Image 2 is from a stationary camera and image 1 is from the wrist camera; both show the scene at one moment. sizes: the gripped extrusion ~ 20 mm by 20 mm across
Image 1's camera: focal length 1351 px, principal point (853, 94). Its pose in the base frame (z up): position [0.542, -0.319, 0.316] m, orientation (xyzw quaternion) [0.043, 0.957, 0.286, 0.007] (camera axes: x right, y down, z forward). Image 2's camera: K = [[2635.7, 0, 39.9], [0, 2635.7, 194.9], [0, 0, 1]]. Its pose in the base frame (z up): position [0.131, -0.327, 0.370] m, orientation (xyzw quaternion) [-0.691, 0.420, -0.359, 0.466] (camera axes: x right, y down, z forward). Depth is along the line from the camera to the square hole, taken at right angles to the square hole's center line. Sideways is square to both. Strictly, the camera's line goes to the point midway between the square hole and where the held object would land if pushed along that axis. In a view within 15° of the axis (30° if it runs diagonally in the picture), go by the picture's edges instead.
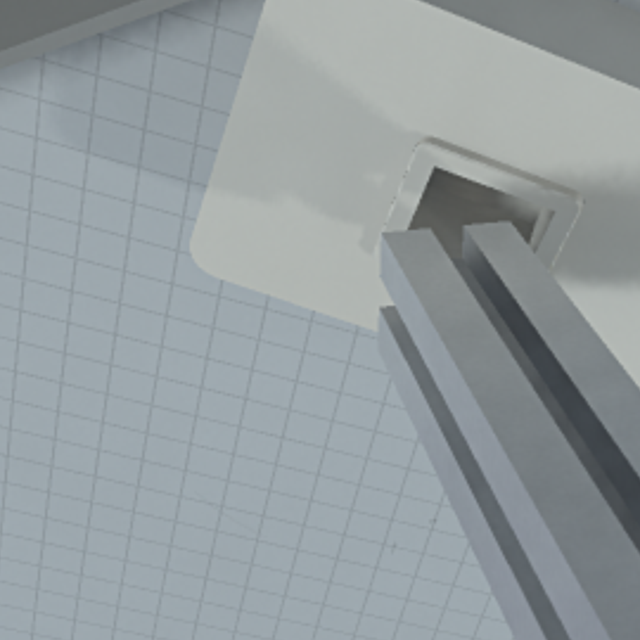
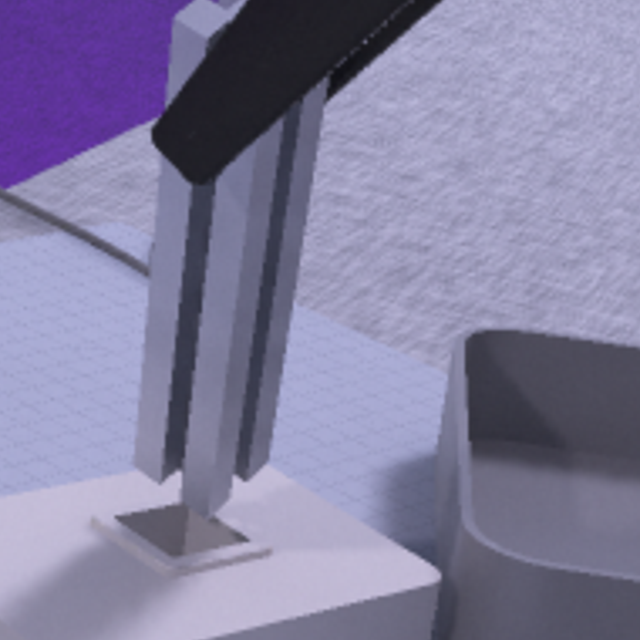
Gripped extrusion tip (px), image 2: (200, 463)
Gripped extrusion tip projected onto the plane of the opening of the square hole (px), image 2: (191, 529)
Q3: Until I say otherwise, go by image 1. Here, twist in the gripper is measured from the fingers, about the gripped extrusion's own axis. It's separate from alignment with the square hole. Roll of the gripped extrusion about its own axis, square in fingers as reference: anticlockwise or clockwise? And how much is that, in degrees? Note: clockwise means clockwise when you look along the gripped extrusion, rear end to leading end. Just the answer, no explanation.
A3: Clockwise, 8.1°
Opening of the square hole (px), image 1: (475, 233)
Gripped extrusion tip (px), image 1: (444, 284)
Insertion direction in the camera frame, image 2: [-0.11, 0.95, 0.31]
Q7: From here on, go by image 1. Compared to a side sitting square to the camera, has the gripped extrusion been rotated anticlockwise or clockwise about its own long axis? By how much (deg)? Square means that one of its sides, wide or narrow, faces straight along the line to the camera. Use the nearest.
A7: Clockwise, 29.0°
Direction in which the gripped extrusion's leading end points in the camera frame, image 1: [-0.50, -0.31, 0.81]
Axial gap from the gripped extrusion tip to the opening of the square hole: 15.0 mm
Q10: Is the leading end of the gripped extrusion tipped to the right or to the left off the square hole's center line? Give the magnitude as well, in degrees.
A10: Left, 22.1°
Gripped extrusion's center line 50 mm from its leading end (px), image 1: (543, 447)
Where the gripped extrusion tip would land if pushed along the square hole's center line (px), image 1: (465, 225)
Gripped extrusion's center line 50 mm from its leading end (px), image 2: (219, 315)
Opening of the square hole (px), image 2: (181, 528)
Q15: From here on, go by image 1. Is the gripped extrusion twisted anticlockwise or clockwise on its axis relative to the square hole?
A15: Anticlockwise
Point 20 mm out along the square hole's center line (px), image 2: (193, 441)
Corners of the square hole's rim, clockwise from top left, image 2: (112, 516), (190, 500), (252, 540), (172, 558)
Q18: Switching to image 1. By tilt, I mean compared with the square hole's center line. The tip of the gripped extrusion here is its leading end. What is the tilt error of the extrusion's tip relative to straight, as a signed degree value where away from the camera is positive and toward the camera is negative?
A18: +23.4°
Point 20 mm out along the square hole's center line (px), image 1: (447, 314)
